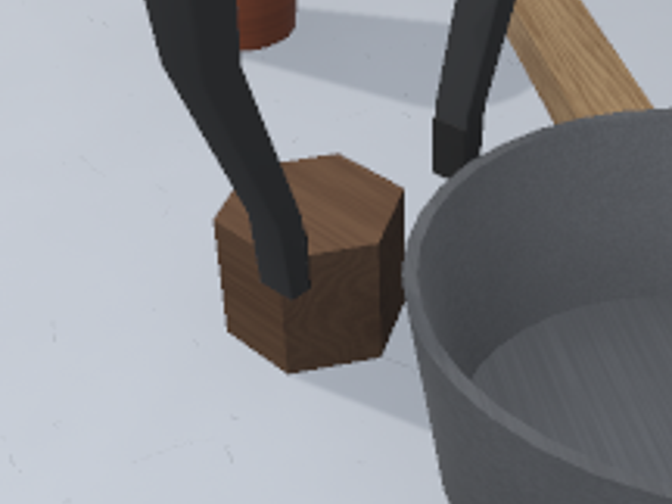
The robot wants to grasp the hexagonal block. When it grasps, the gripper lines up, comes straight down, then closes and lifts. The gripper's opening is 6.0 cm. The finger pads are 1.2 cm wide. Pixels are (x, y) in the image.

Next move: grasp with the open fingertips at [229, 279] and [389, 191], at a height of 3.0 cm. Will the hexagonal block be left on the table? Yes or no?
No
